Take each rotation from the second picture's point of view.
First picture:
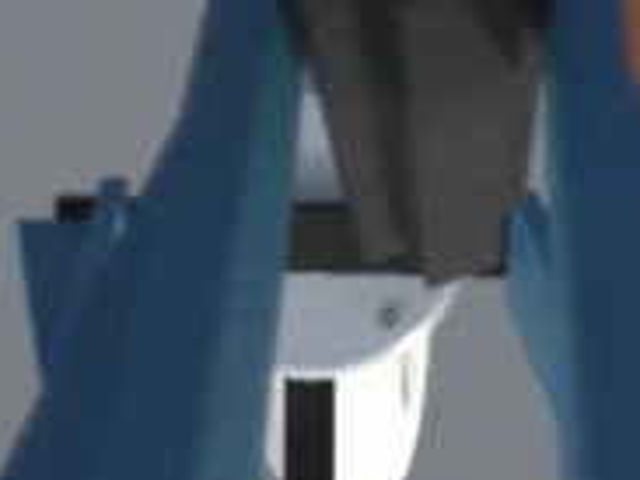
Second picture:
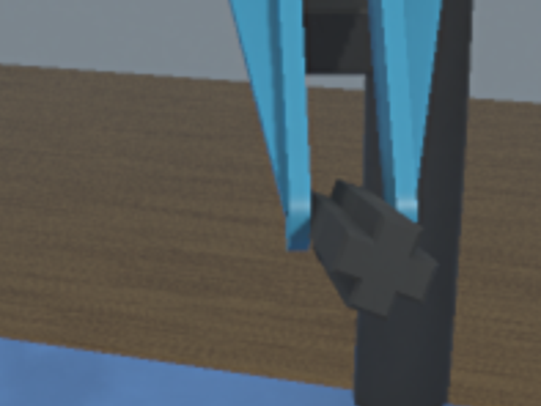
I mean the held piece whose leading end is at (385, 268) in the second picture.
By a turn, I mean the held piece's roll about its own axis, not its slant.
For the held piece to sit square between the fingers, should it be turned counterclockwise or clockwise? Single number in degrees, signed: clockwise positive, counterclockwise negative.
-21

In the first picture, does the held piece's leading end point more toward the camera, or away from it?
away
